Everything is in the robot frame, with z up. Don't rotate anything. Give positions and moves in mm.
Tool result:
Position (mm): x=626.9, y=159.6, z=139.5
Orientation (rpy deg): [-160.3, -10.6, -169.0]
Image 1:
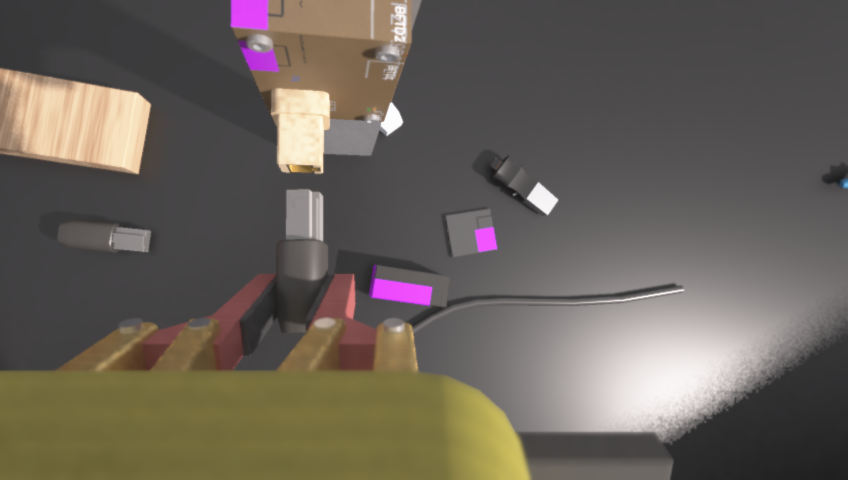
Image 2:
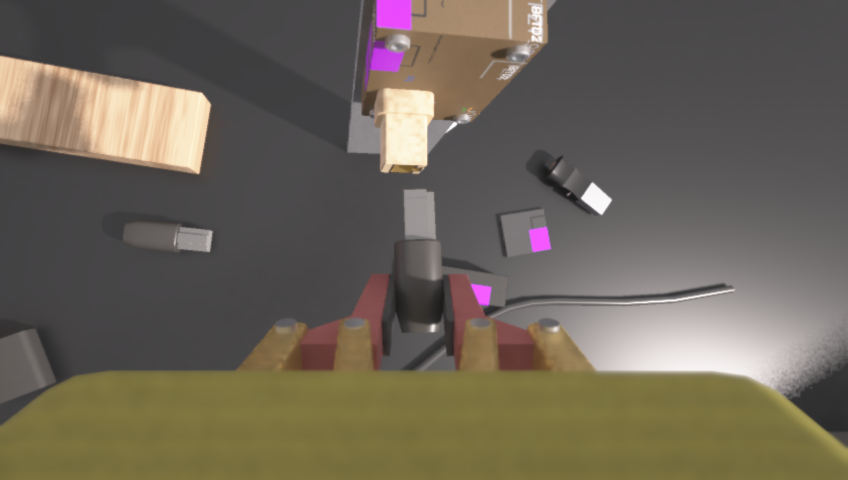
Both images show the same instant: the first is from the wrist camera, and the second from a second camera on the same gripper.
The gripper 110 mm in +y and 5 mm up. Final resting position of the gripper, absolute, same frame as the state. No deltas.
x=626.9, y=269.6, z=144.5
